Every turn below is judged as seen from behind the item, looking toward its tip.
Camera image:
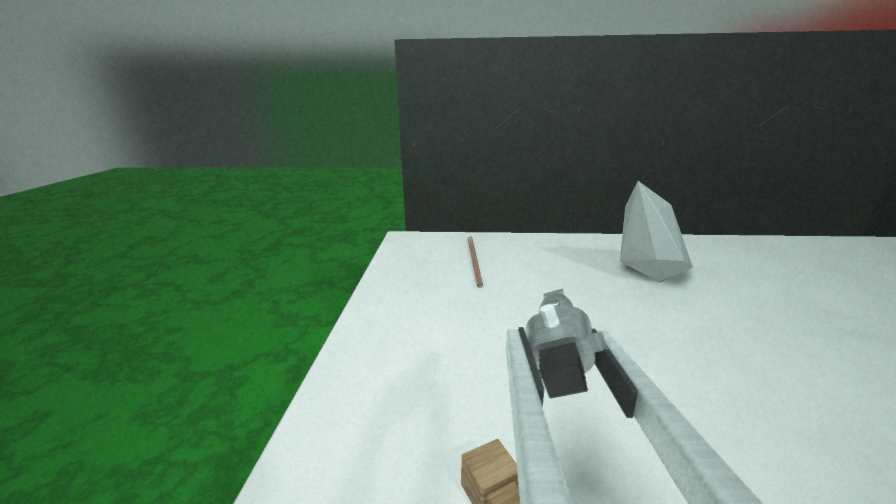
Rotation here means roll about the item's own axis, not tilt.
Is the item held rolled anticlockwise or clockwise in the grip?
anticlockwise
